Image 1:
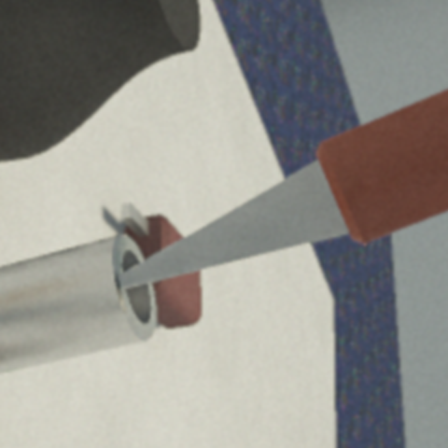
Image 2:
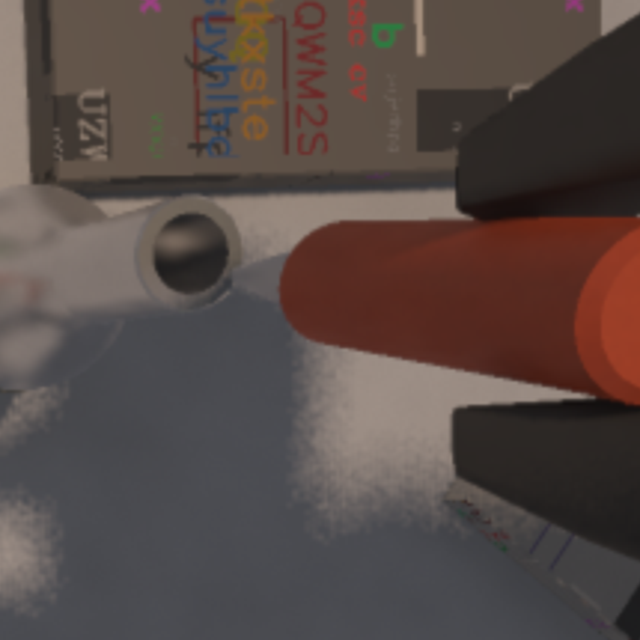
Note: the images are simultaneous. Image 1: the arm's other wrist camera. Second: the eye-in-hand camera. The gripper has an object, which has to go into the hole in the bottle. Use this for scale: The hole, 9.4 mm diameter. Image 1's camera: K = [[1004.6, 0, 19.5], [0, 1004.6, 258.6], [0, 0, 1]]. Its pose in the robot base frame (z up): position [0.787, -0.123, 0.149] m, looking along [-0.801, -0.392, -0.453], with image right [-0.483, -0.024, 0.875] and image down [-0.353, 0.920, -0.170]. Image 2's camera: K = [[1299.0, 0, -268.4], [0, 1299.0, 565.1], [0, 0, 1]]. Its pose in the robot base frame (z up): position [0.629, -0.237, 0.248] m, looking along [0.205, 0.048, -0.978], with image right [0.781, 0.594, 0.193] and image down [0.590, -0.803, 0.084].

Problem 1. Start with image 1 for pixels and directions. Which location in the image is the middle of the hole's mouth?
[137, 286]

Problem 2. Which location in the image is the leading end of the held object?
[122, 281]

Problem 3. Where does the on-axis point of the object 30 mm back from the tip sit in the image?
[374, 179]

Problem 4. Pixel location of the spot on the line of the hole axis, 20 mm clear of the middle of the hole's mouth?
[299, 247]

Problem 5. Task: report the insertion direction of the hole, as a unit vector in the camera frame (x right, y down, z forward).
[-0.89, 0.24, 0.40]

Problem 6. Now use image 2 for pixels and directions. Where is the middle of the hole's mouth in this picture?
[190, 253]

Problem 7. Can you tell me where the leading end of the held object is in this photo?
[237, 274]

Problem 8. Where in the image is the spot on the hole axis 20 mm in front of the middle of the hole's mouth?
[282, 234]

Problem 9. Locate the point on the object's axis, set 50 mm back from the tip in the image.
[472, 295]

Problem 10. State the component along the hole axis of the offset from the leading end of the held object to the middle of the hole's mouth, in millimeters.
0.3 mm

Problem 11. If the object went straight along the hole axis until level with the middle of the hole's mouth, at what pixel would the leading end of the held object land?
[236, 274]

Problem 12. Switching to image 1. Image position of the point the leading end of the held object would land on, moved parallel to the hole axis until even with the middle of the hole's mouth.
[119, 282]

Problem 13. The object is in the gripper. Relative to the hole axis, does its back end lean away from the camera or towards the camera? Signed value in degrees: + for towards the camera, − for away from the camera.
-5

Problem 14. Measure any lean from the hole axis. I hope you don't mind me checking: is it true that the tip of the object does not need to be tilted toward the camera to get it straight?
Yes

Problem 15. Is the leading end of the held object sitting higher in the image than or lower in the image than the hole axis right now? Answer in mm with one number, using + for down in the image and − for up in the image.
-1.0

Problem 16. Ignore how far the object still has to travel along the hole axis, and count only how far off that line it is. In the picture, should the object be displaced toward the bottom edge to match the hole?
Yes

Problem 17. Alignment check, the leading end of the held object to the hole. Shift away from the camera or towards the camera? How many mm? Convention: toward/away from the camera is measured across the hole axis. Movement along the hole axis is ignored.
away, 6.2 mm

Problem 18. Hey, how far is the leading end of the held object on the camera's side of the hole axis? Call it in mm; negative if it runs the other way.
6.2
